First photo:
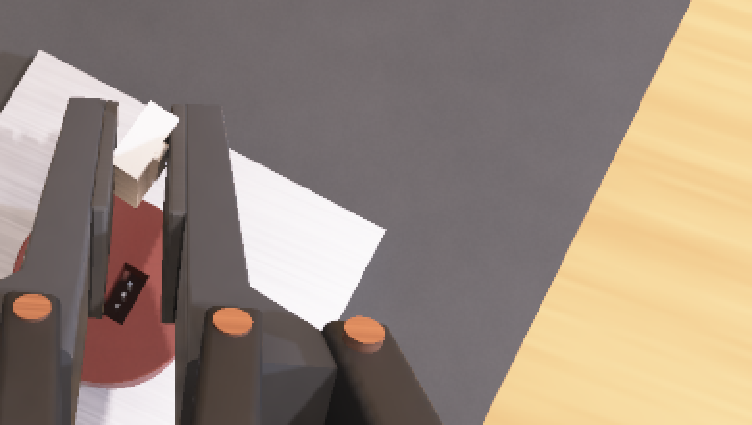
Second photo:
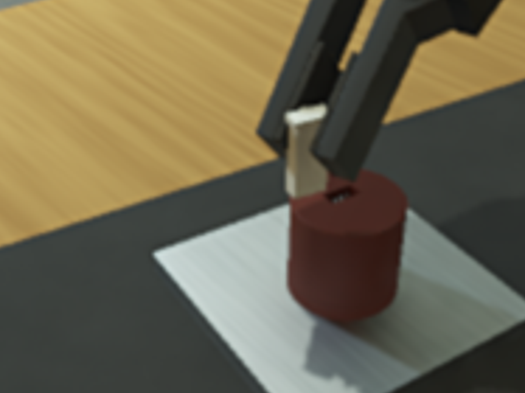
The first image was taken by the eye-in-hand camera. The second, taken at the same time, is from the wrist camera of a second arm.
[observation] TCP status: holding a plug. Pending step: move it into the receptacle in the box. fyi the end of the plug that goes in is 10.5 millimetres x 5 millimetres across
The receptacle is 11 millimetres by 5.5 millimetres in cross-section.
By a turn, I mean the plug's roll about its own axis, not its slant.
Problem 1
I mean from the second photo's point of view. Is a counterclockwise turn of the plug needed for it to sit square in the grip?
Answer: Yes
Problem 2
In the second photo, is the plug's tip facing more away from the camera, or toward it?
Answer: Away
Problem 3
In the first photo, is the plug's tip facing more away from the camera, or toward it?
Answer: Away
